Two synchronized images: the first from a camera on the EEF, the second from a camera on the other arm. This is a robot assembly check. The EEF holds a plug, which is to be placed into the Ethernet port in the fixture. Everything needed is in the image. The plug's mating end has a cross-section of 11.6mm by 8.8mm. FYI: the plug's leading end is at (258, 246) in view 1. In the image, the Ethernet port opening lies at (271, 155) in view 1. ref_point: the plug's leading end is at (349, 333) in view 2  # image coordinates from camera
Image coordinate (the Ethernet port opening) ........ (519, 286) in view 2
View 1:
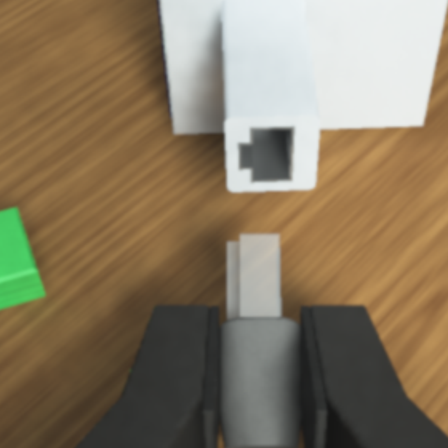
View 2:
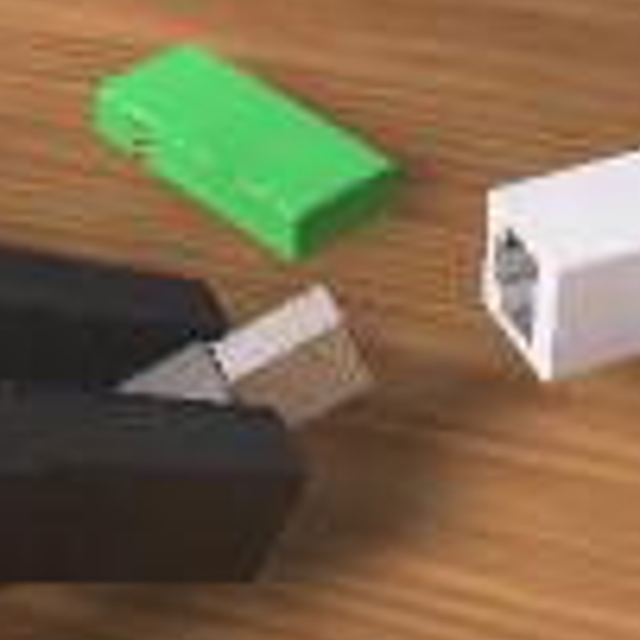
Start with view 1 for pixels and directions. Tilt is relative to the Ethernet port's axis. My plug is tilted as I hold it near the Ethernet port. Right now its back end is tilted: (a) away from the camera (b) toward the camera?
a

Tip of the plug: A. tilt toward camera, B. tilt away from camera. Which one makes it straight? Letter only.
B

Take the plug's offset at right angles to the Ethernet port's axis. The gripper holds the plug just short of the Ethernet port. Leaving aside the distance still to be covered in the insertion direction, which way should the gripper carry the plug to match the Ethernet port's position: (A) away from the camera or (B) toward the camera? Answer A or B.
B

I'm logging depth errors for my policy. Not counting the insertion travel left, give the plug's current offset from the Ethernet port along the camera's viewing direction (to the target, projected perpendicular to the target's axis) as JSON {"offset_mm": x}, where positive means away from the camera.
{"offset_mm": 2.7}

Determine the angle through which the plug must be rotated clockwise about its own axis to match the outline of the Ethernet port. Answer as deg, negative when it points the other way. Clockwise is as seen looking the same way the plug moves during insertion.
-1
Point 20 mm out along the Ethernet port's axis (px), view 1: (277, 233)
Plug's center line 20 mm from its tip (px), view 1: (259, 357)
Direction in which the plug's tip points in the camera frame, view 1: [0.00, -0.96, 0.26]
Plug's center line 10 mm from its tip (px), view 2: (274, 375)
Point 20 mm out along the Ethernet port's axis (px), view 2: (361, 330)
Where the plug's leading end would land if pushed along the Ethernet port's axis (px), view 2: (505, 289)
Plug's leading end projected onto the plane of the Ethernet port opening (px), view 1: (254, 167)
